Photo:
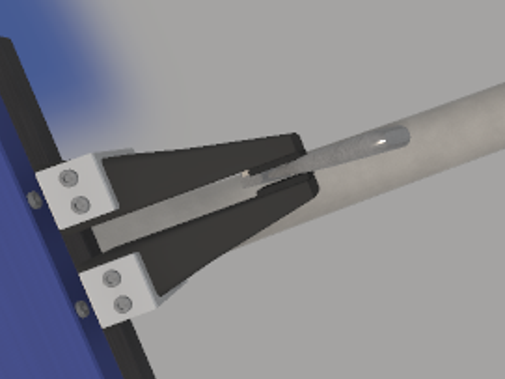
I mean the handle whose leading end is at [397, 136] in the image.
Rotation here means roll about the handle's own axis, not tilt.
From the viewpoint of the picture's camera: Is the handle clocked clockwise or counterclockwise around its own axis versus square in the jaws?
clockwise
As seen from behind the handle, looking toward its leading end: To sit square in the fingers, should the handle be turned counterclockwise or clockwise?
clockwise
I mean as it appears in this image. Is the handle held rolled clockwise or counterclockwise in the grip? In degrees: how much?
7° clockwise
